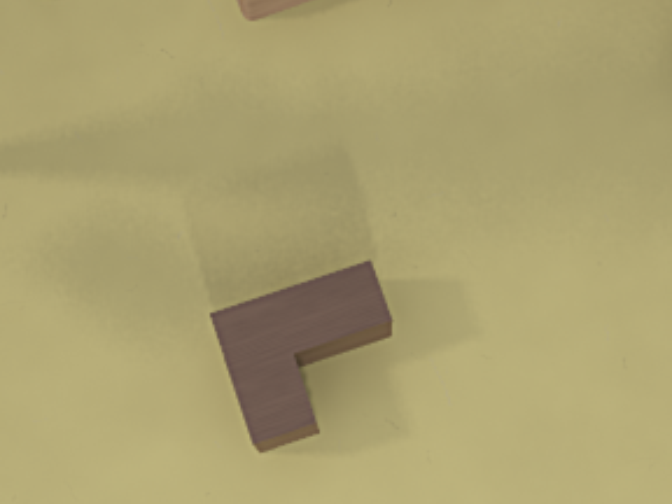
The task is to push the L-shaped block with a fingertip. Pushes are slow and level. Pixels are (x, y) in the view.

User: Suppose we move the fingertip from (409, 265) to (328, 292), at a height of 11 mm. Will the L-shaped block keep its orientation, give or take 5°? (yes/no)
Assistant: no
